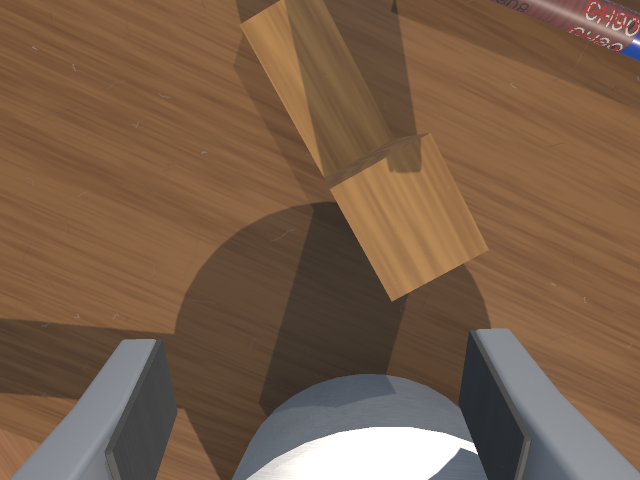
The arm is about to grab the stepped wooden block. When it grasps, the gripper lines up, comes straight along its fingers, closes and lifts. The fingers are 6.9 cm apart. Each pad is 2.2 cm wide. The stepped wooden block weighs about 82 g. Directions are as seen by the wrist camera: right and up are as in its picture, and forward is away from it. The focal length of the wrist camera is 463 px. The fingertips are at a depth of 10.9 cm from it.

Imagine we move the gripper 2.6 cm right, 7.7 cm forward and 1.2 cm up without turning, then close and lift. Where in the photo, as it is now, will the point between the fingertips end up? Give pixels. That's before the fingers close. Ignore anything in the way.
(383, 287)

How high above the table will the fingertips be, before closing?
3.9 cm

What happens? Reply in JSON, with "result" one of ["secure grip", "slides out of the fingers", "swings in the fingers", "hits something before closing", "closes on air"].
{"result": "slides out of the fingers"}
